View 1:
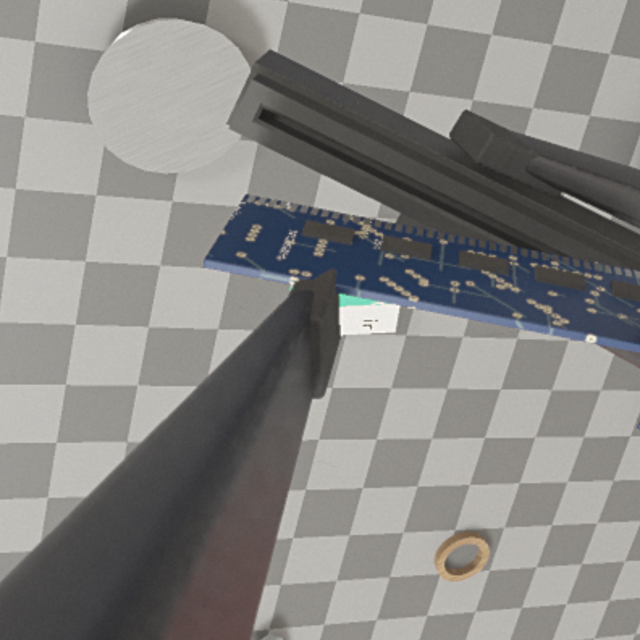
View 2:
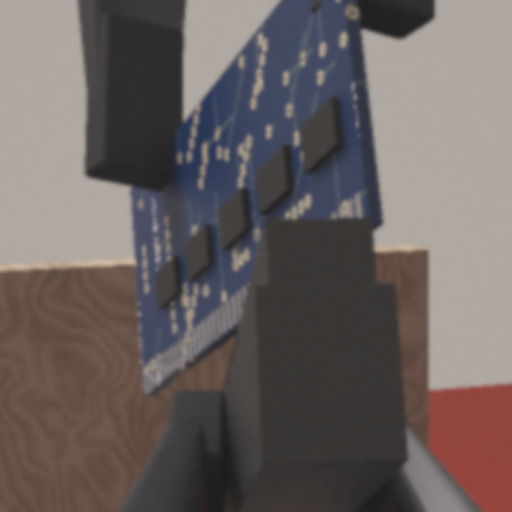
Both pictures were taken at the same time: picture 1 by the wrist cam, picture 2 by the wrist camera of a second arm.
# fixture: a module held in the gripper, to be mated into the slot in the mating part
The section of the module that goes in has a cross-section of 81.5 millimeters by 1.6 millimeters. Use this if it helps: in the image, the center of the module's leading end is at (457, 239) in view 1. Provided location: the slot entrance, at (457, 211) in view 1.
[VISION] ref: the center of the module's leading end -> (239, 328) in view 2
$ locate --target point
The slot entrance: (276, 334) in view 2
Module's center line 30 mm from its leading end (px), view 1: (453, 304)

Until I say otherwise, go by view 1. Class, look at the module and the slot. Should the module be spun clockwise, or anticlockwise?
clockwise

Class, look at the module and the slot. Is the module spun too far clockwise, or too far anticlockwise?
anticlockwise

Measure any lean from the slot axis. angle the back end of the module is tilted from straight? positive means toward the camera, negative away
-3°

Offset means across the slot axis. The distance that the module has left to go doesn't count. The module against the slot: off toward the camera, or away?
away

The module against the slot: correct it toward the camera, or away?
toward the camera
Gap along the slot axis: 0.3 mm
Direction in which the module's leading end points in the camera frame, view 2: [0.08, 0.95, -0.29]
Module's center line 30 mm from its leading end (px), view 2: (221, 105)
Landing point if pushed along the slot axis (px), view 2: (239, 330)
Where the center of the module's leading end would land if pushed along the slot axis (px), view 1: (457, 238)
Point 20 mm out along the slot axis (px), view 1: (457, 245)

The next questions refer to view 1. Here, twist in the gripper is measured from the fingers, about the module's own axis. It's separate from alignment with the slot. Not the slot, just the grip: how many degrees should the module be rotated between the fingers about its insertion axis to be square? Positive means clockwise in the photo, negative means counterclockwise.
-12°
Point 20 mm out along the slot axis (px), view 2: (269, 185)

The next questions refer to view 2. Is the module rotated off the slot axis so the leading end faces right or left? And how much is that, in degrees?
Right, 2°

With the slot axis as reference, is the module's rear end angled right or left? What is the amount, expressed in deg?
Left, 2°

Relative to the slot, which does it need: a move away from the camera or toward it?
away

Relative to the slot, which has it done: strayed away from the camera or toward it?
toward
